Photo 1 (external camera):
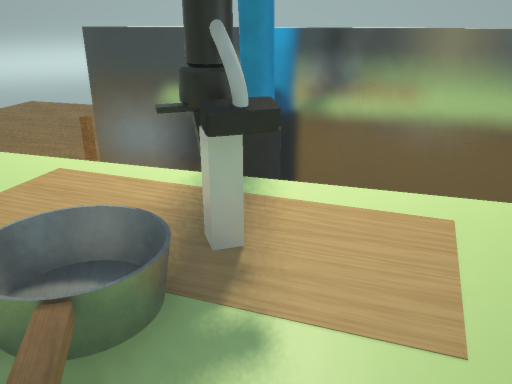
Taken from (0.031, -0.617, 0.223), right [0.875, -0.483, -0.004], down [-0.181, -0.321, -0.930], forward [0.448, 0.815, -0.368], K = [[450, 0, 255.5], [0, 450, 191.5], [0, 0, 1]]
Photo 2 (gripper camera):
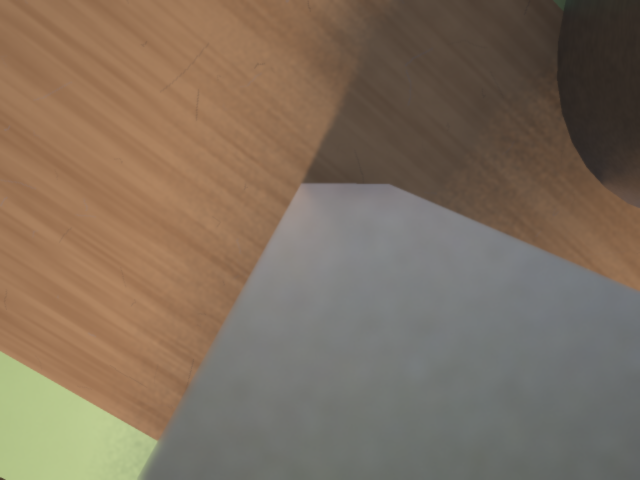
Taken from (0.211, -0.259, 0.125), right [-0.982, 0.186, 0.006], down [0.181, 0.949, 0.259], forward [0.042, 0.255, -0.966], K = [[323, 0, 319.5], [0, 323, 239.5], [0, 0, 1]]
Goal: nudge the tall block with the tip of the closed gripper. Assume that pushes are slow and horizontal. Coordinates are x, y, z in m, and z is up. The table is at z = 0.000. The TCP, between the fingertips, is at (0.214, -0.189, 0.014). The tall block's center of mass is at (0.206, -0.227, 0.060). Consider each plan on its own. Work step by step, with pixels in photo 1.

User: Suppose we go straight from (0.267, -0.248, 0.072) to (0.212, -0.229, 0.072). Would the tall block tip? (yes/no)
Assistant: Center of mass: (222, 186)
Path: (283, 171) to (227, 175)
The push is 0.072 m up, and the edge of the base is 0.017 m past the center of mass.
Tipping takes table friction over about 0.2, and most tables have more.
Answer: yes

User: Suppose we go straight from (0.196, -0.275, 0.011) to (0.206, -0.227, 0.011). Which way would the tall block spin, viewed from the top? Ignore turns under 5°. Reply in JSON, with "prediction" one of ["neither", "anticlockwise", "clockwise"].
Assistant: Center of mass: (222, 186)
Path: (235, 252) to (223, 230)
The line of the push goes through the center of mass.
That leaves almost no lever to turn it.
Answer: {"prediction": "neither"}

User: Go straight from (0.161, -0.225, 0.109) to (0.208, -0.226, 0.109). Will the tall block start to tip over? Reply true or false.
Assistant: Center of mass: (222, 186)
Path: (175, 146) to (222, 139)
The push is 0.109 m up, and the edge of the base is 0.017 m past the center of mass.
Tipping takes table friction over about 0.2, and most tables have more.
Answer: true

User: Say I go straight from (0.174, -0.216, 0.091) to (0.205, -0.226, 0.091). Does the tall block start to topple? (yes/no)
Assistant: Center of mass: (222, 186)
Path: (186, 159) to (219, 157)
The push is 0.091 m up, and the edge of the base is 0.017 m past the center of mass.
Tipping takes table friction over about 0.2, and most tables have more.
Answer: yes
